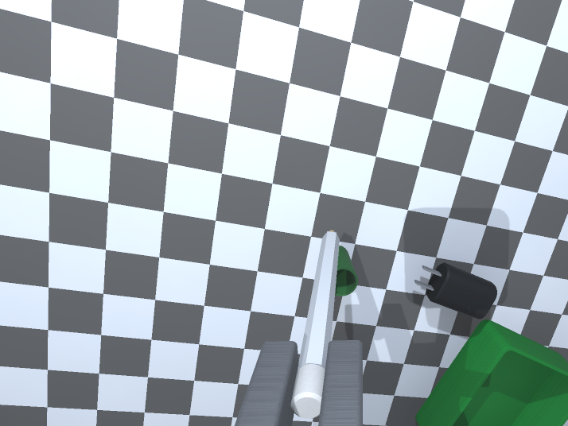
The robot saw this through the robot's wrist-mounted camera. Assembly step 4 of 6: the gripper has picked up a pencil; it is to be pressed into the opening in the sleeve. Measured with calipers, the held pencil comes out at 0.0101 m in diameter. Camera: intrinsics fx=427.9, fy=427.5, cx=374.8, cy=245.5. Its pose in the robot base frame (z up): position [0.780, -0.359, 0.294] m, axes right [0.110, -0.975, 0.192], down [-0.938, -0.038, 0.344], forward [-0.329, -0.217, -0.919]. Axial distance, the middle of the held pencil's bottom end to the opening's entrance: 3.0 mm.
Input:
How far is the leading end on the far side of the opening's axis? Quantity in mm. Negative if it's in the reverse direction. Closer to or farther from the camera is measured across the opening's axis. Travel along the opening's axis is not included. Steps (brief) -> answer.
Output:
Leading end at (332, 230), opening at (342, 282)
Gap along the axis ≈ 3.0 mm
Pushed straight in, it lands at (331, 228)
Its miss has a component of 54.2 px toward the camera
Scale that way ≈ 1.46 px/mm
Offset = 54.2 / 1.46 = 37.1 mm
Answer: -37.1

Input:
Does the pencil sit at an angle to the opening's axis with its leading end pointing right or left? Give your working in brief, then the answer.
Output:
Leading end at (332, 230)
50 mm back along its center line: (327, 265)
If it were straight, that would be at (342, 261)
The difference has a component of 15.4 px left
At about 2.0 px/mm, that's 15.4 / 2.0 = 7.7 mm
Its back end leans asin(7.7 / 50) = 9° that way, so its leading end points right
Answer: right

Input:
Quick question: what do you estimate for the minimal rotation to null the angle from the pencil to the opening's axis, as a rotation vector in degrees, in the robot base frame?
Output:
[8, 3, 0]

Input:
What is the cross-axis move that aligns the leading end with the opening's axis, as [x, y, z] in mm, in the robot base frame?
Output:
[-36.0, -9.7, 0.0]

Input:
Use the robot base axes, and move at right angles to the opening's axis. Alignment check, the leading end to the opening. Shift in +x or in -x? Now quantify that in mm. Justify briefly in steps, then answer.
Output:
Move right ≈ -3.3 mm, along [0.34, -0.94, 0.00]
Move away from the camera ≈ 37.1 mm, along [-0.94, -0.34, 0.00]
x: -3.3 × 0.34 + 37.1 × -0.94 = -36.0 mm
Answer: -x, 36.0 mm

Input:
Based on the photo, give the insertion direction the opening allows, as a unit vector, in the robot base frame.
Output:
[0.00, 0.00, -1.00]

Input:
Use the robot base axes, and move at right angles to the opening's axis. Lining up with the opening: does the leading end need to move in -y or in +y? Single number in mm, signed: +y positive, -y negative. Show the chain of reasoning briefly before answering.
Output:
Move right ≈ -3.3 mm, along [0.34, -0.94, 0.00]
Move away from the camera ≈ 37.1 mm, along [-0.94, -0.34, 0.00]
y: -3.3 × -0.94 + 37.1 × -0.34 = -9.5 mm
Answer: -9.5
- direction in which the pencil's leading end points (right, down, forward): [-0.04, -0.39, 0.92]
